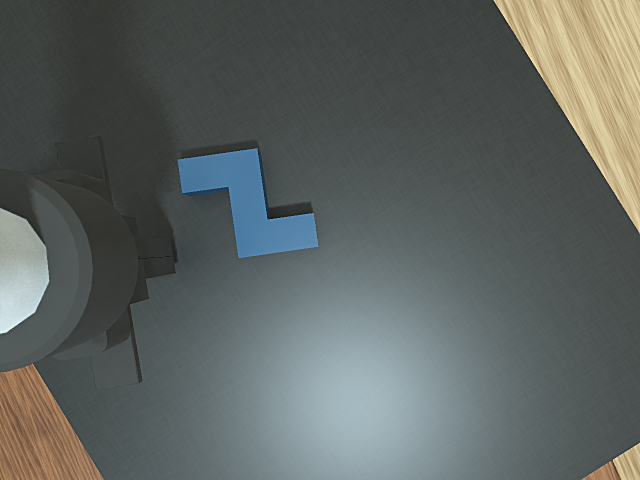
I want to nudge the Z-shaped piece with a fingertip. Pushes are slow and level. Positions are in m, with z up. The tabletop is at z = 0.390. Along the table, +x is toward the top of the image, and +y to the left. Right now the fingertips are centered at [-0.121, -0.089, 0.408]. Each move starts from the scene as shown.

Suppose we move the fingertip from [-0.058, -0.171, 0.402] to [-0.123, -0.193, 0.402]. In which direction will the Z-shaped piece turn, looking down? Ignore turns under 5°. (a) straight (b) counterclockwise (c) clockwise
c

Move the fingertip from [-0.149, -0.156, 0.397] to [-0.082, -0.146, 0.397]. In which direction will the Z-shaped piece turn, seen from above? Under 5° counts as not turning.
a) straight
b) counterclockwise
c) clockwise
a

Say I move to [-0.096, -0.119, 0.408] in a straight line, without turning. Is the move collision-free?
Yes.

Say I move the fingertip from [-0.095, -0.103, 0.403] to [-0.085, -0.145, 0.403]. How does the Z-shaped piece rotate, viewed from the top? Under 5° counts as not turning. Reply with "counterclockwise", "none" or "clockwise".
none

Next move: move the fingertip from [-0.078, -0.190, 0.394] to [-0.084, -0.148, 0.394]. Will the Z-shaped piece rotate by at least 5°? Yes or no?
No

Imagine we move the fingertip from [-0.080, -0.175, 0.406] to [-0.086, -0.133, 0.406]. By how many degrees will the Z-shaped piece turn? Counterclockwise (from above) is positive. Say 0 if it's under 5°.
0

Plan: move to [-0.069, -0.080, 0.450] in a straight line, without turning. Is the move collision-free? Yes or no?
Yes

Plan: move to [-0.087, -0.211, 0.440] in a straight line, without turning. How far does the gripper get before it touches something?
All the way

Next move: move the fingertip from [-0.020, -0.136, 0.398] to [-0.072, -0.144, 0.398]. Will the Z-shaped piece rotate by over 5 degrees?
No.

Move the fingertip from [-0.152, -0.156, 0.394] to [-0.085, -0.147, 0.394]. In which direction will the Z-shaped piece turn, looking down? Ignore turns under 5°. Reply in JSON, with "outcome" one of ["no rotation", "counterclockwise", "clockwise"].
{"outcome": "no rotation"}

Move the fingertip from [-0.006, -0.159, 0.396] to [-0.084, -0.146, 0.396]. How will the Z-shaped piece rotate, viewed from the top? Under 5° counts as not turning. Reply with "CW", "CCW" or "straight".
straight
